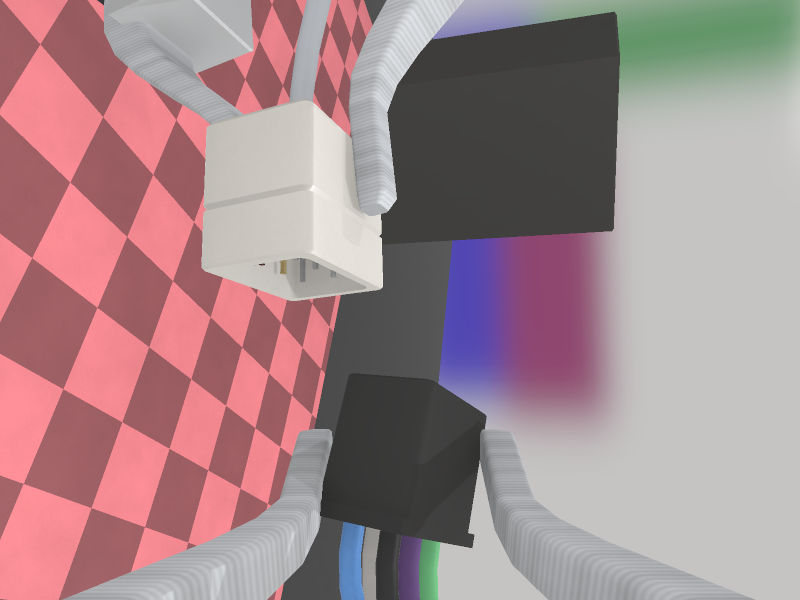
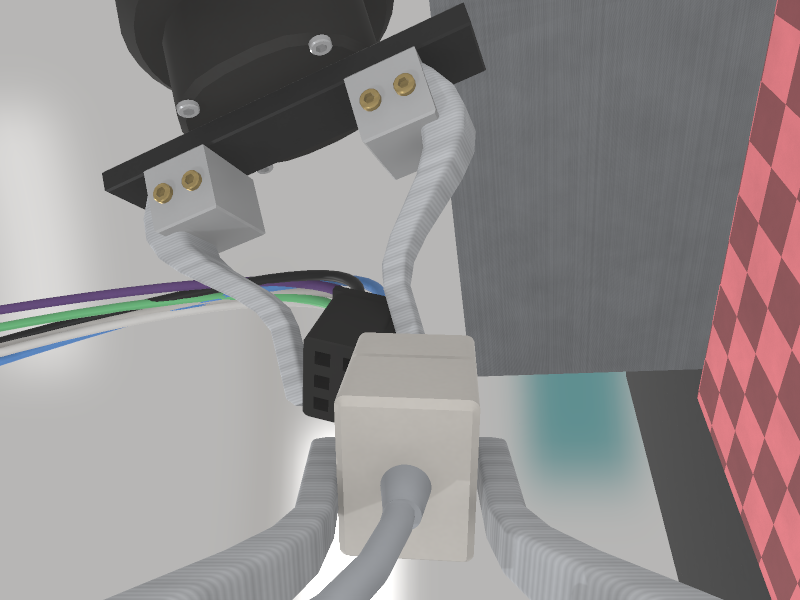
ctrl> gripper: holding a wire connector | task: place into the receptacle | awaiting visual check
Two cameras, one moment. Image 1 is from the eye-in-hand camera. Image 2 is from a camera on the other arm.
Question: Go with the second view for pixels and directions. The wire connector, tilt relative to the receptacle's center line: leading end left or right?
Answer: left
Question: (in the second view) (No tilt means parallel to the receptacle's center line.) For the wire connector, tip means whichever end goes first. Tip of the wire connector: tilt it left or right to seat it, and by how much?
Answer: Right by 7°
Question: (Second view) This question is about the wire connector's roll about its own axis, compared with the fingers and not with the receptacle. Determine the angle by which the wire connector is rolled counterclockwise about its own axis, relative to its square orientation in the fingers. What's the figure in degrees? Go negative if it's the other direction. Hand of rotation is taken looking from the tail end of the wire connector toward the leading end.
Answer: 30
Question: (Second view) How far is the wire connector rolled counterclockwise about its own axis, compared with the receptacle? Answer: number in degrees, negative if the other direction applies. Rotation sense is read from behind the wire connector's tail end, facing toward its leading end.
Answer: 7
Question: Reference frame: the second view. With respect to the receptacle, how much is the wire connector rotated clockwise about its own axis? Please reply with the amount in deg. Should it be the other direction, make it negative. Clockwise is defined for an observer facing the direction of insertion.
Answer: -7
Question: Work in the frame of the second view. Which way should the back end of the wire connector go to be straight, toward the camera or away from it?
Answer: Away from the camera, by 14°.
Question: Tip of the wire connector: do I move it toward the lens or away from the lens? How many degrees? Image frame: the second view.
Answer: Toward the lens, 14°
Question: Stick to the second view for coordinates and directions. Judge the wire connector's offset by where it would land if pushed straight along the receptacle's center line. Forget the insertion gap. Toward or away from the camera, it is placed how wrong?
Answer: Too far away from the camera
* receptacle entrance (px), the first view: (299, 280)
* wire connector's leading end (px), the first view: (420, 395)
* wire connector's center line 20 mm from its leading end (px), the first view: (394, 530)
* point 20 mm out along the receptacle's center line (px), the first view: (298, 406)
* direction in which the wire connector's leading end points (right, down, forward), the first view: [0.20, -0.92, 0.33]
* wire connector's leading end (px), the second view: (335, 385)
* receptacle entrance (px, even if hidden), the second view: (415, 402)
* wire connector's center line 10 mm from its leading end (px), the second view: (350, 358)
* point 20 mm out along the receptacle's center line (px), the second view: (421, 356)
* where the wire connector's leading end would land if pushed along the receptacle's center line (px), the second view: (316, 433)
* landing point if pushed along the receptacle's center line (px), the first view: (416, 275)
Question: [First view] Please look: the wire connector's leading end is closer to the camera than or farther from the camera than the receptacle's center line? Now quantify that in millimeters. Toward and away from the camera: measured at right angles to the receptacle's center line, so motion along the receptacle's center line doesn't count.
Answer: closer, 2 mm
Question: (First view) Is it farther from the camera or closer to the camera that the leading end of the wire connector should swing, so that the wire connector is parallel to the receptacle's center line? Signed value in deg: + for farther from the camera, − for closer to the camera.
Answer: -6
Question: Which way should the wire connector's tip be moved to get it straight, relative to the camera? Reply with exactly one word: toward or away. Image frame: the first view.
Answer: toward
